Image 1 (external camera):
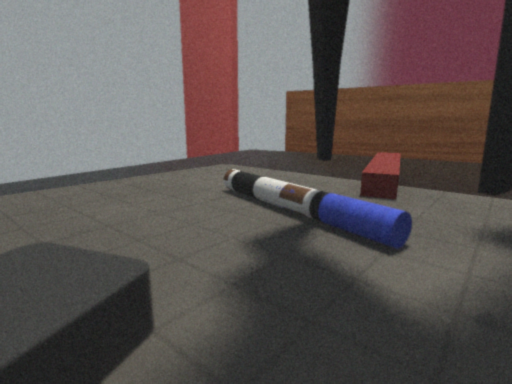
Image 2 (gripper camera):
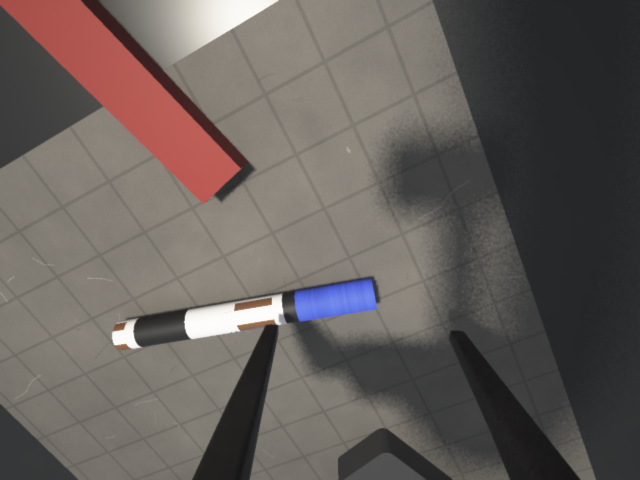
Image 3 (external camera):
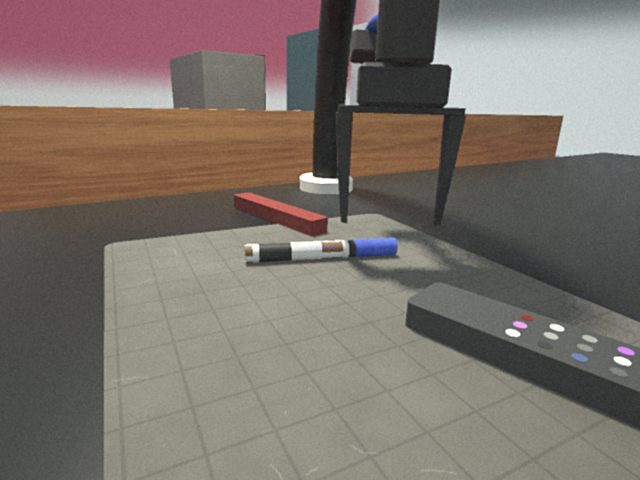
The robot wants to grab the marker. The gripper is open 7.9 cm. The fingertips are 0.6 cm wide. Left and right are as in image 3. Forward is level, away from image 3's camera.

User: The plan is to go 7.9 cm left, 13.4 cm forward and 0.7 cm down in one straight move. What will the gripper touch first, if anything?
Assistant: Nothing
